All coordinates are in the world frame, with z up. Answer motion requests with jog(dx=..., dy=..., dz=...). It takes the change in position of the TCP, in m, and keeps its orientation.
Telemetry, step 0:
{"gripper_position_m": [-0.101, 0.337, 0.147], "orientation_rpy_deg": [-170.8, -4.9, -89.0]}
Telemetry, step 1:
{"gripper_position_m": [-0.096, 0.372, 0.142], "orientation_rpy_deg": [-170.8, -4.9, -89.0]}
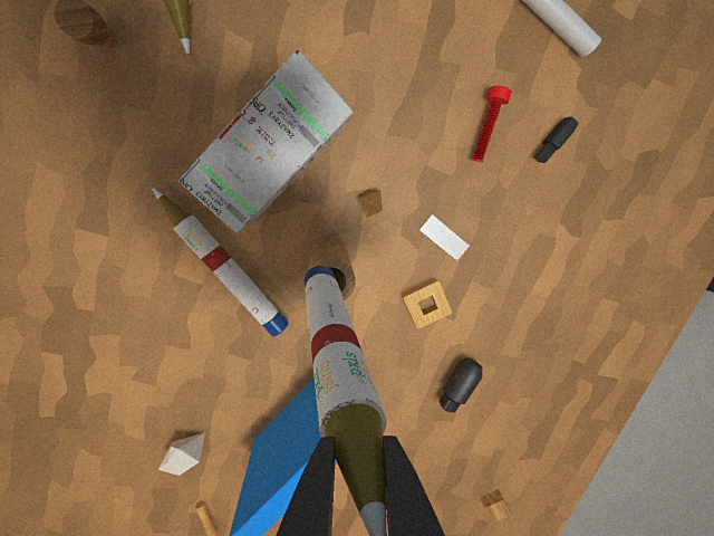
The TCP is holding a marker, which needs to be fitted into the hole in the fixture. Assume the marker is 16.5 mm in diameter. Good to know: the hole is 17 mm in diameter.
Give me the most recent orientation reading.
[-170.8, -4.9, -89.0]
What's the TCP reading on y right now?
0.372
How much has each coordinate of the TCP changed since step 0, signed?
[0.005, 0.035, -0.005]
